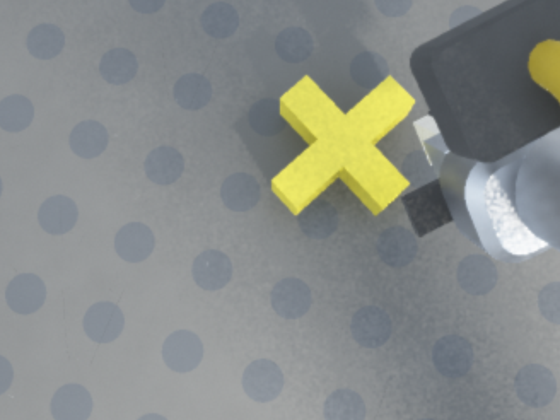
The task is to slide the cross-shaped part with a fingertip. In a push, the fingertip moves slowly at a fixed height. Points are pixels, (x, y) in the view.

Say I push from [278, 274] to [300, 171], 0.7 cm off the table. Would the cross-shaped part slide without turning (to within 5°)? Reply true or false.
false
